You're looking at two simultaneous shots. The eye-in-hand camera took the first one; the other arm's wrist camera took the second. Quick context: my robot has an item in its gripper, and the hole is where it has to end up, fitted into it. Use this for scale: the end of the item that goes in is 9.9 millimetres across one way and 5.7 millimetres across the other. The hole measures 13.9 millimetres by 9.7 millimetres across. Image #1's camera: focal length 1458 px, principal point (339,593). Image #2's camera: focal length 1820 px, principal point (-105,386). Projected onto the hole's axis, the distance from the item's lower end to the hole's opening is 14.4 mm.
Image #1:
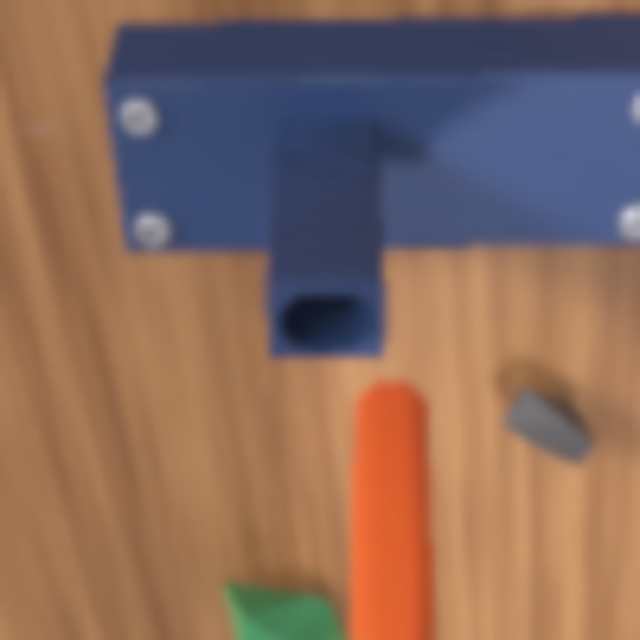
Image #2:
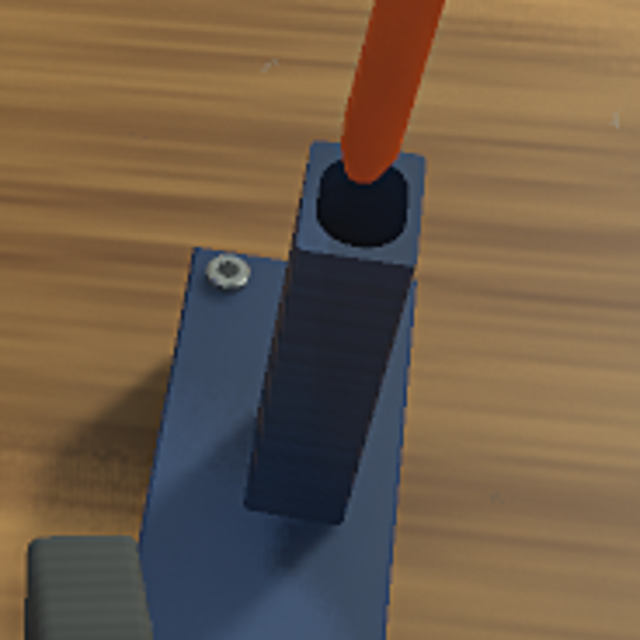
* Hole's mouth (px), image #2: (362,201)
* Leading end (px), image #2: (363,162)
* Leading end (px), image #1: (391,390)

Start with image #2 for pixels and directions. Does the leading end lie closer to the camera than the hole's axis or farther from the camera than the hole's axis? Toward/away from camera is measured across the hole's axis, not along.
Closer

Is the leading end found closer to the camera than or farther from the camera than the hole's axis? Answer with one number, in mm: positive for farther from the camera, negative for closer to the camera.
-8.9
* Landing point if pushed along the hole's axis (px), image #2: (340,258)
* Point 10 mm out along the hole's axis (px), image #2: (378,135)
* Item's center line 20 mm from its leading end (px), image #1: (392,480)
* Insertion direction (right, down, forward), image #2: [0.04, 0.61, 0.79]
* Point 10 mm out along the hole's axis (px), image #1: (326,363)
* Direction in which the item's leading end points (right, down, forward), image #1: [0.02, -0.67, 0.74]

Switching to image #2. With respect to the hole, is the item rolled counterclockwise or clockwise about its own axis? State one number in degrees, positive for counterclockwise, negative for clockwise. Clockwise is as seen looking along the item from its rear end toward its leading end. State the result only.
0

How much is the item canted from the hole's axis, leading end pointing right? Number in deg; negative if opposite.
-2
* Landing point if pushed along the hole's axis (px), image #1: (388,330)
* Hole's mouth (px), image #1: (326,322)

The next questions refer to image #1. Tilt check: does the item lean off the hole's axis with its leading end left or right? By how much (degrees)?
1° right

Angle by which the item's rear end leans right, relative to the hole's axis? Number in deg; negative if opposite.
-1
